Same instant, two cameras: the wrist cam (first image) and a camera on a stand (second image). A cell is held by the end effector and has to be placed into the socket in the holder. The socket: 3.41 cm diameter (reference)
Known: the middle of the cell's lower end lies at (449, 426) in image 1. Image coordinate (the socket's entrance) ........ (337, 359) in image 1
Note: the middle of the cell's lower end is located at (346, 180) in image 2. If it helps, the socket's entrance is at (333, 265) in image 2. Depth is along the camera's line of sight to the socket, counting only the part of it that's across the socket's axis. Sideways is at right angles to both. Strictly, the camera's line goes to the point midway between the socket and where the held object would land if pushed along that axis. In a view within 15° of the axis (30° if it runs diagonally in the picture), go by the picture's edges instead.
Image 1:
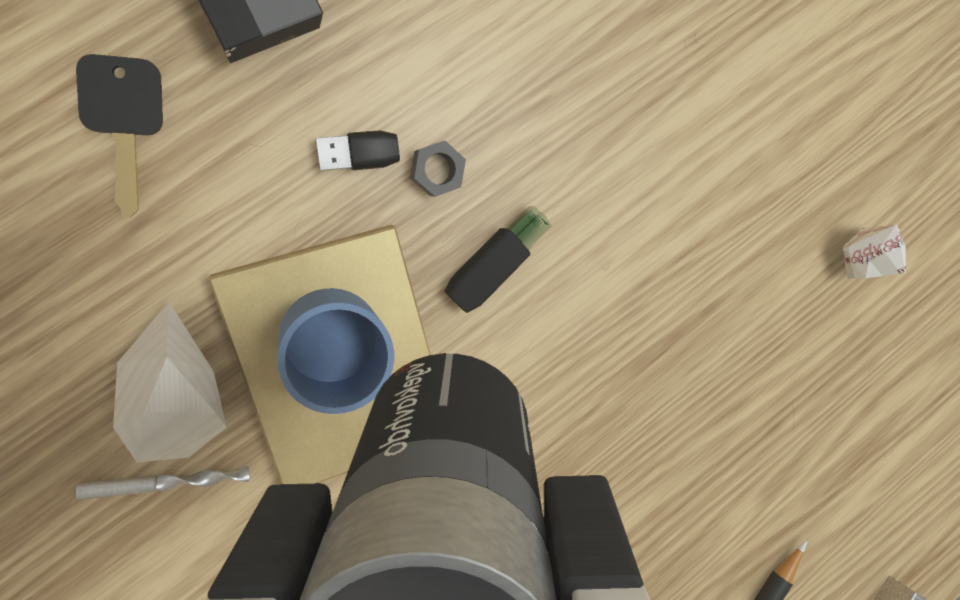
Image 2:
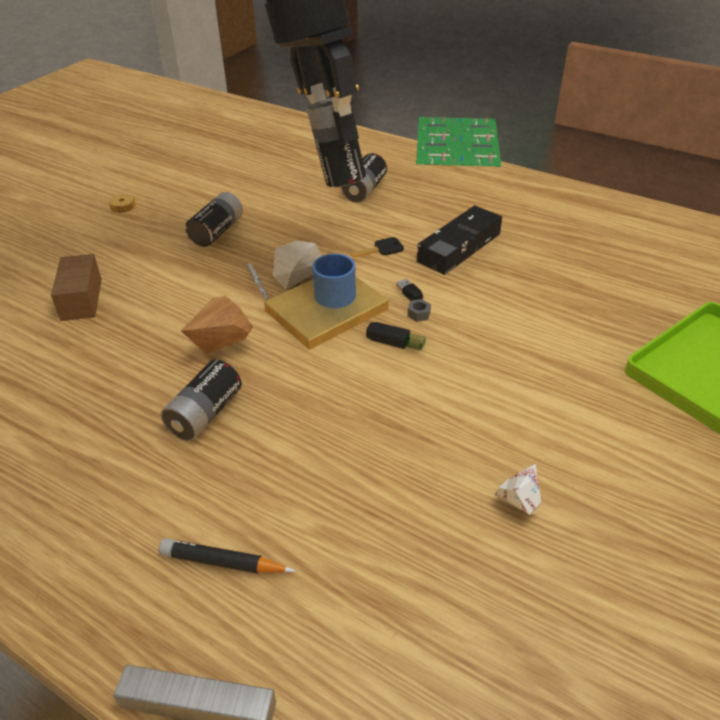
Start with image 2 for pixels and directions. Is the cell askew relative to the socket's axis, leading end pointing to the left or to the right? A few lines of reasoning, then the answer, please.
Leading end at (346, 180)
50 mm back along its center line: (330, 116)
If it were straight, that would be at (344, 119)
The difference has a component of 14.1 px to the left
At about 1.32 px/mm, that's 14.1 / 1.32 = 10.7 mm
Its tail end leans asin(10.7 / 50) = 12° that way, so its leading end points to the right
Final answer: Right
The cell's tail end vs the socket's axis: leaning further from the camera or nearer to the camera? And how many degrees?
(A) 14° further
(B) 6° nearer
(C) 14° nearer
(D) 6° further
A
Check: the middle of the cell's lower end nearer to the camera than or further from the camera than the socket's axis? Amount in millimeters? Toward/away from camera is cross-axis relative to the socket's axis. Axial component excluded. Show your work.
Image 2: leading end at (346, 180), socket at (333, 265)
Image 1: leading end at (449, 426), socket at (337, 359)
Let g be the gap along the axis, d the offset away from image 2's camera, and s the offset to the right in image 2
s ≈ 13.0 mm
In image 2 it looks 67.2 mm out along the axis: 0.82 g + 0.57 d - 0.01 s = 67.2
In image 1 it looks 17.2 mm across the axis (right is positive): -0.8 d + 0.6 s = 17.2
Solving: g = 90.3 mm, d = -11.7 mm
Final answer: 11.7 mm nearer
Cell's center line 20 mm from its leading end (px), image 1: (443, 479)
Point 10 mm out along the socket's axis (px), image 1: (340, 367)
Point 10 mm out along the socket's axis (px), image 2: (333, 256)
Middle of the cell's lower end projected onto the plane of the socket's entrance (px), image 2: (348, 272)
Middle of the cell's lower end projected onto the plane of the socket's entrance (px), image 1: (383, 333)
